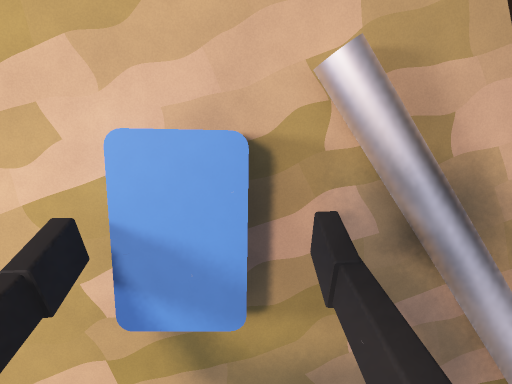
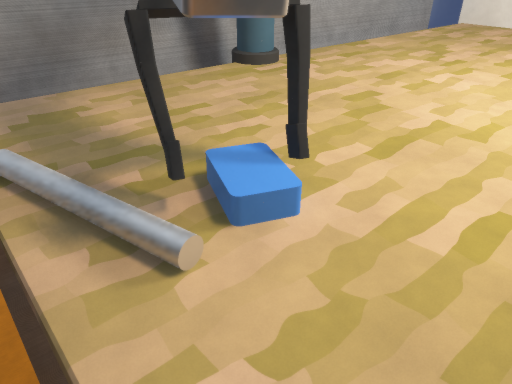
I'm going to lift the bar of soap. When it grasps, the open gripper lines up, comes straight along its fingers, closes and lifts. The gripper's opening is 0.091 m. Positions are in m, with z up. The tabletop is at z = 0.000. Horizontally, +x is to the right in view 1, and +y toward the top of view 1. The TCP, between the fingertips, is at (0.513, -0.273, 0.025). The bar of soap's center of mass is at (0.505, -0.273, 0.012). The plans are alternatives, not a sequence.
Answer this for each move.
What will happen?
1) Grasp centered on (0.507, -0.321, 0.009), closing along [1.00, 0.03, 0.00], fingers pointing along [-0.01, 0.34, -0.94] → It slips out as the fingers close.
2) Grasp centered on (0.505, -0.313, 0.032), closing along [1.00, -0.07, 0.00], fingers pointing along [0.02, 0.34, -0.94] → The fingers miss it, and close on air.
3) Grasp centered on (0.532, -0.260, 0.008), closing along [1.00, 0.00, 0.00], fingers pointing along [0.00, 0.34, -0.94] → A finger hits the bar of soap on the way in.
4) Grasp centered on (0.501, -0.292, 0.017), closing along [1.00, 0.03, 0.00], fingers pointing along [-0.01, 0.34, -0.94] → It's held firmly, and lifts cleanly.
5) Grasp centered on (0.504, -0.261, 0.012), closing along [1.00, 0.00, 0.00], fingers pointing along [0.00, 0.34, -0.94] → It's held firmly, and lifts cleanly.
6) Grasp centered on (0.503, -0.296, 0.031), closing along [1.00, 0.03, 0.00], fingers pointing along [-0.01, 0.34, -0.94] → The fingers miss it, and close on air.
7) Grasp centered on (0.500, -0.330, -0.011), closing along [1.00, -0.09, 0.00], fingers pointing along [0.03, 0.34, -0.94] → A finger hits the table on the way in.
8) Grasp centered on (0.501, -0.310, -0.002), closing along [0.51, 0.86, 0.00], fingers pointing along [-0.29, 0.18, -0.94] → A finger hits the bar of soap on the way in.
